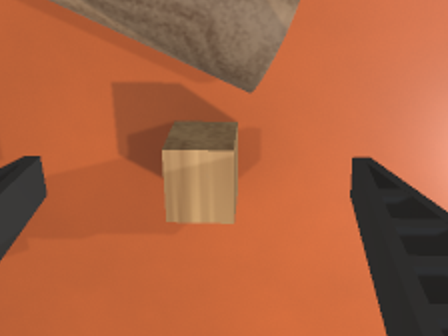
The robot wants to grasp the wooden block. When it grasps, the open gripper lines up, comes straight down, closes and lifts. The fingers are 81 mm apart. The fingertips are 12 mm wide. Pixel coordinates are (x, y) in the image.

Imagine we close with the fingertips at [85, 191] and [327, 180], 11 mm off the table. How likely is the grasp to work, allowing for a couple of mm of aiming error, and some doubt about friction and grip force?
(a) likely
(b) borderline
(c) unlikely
a
